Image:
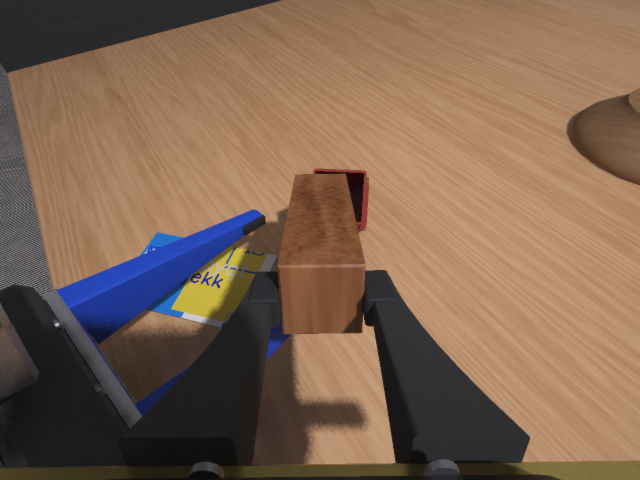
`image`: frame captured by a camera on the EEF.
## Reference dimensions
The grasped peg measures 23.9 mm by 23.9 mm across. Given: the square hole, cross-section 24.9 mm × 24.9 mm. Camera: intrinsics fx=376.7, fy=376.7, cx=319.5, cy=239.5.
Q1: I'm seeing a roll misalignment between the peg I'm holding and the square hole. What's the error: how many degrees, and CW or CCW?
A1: 3° CCW

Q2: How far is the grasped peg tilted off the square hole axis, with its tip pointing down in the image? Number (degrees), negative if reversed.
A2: -26

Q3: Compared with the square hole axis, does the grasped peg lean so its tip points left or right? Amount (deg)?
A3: Left, 6°

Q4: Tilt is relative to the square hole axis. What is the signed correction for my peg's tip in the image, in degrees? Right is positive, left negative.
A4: 6°

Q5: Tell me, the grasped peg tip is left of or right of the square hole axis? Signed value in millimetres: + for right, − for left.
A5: -8.2

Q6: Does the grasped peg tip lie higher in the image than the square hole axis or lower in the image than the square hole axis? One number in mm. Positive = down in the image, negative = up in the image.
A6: 1.3

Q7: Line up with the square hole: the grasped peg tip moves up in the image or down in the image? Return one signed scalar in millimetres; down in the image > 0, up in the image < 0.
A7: -1.3

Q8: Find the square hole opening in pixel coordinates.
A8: x=338, y=196

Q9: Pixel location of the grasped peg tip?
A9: x=320, y=197

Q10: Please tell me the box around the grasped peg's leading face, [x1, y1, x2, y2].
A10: [296, 174, 344, 219]

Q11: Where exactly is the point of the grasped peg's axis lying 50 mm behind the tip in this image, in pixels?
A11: x=321, y=243

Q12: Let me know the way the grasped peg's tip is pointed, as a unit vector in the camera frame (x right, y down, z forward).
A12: [0.00, -0.45, 0.90]

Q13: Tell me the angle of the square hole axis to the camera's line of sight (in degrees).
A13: 7°

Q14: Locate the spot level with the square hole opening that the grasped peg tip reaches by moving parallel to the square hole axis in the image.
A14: x=322, y=199
